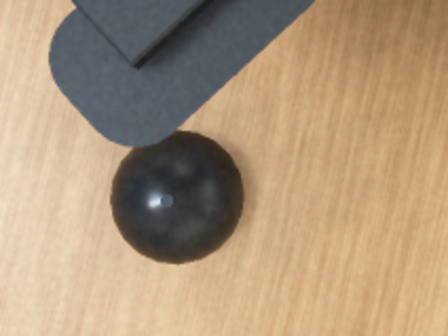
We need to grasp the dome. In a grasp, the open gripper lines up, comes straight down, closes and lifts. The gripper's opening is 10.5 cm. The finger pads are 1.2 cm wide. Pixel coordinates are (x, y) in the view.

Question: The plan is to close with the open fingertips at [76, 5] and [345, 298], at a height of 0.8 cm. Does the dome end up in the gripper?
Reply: No
